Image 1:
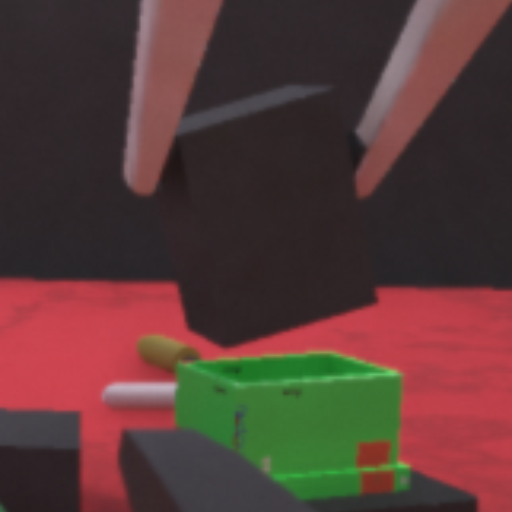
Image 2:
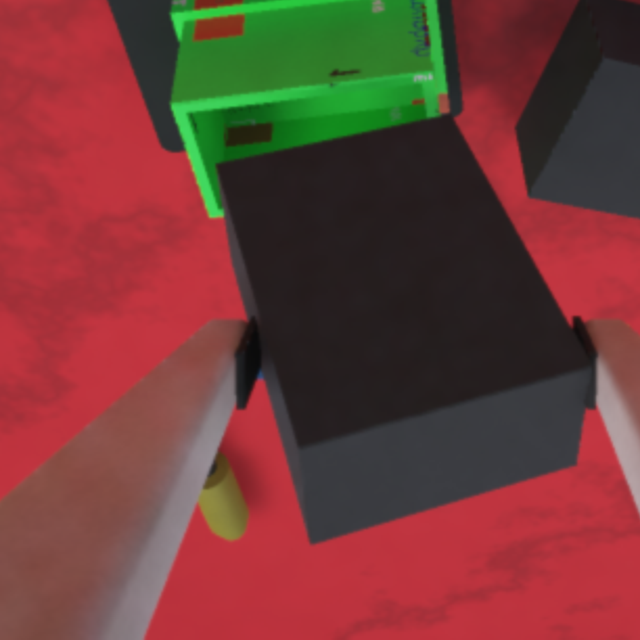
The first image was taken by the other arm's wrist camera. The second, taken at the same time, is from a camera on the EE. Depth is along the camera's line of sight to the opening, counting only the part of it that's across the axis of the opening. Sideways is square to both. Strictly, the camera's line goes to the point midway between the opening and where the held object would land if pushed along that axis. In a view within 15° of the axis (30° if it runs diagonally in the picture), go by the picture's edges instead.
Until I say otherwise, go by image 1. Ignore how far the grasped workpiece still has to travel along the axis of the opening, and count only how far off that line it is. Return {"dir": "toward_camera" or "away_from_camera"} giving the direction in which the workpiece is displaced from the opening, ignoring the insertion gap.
{"dir": "toward_camera"}
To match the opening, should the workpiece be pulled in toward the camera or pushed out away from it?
Pushed out
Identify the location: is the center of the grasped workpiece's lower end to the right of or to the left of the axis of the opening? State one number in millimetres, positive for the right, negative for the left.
-2
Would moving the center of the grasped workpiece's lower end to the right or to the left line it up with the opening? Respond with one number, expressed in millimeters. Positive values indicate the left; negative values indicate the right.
-2
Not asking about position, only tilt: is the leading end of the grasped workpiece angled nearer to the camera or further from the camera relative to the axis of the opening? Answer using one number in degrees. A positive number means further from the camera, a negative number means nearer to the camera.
9
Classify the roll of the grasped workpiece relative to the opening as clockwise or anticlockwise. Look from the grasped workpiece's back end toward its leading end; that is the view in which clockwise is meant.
clockwise
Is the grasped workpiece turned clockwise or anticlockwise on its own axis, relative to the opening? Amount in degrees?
6° clockwise
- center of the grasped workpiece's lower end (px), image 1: (279, 318)
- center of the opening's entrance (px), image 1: (285, 367)
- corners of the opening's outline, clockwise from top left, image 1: (187, 363), (327, 353), (389, 371), (239, 383)
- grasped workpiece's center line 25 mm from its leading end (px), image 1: (260, 227)
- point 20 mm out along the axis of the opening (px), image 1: (288, 293)
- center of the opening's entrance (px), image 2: (315, 149)
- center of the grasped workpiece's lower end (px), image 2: (339, 188)
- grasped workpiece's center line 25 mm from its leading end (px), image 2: (381, 291)
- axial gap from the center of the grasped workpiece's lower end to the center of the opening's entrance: 14 mm
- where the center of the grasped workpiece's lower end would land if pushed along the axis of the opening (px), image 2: (338, 132)
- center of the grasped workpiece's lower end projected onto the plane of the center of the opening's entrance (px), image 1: (277, 371)
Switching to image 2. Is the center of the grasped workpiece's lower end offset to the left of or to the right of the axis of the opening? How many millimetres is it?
4 mm right
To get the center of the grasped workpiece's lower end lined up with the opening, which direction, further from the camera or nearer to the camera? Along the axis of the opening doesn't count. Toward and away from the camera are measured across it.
further
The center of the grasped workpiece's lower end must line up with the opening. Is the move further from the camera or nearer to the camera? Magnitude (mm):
4 mm further
